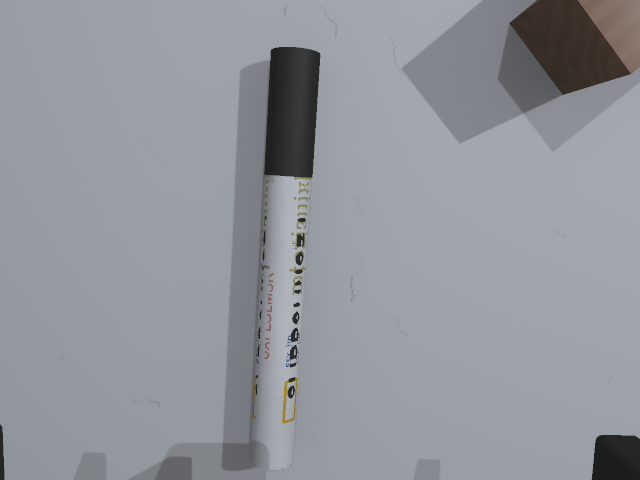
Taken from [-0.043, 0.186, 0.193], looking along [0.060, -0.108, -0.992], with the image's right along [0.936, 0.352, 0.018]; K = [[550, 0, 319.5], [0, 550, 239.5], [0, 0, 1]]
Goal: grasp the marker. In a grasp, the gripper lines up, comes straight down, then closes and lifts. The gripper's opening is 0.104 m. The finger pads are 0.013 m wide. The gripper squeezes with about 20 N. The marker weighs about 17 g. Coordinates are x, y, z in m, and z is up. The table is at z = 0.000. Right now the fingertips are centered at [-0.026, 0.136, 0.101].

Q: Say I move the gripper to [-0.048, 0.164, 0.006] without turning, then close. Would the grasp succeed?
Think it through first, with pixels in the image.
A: Open fingertips: [121, 225] and [426, 234]
Their height above the table: 0.006 m
Way in: clear.
The fingers overlap it by 0.010 m from their tips.
Width at the pads: 0.015 m
Once gripped, the pads press on it head-on.
Weight: about 17 g
Center of mass: [283, 263], 0.011 m horizontally from the middle of where it's gripped
The pads can hold that.
Answer: Yes.
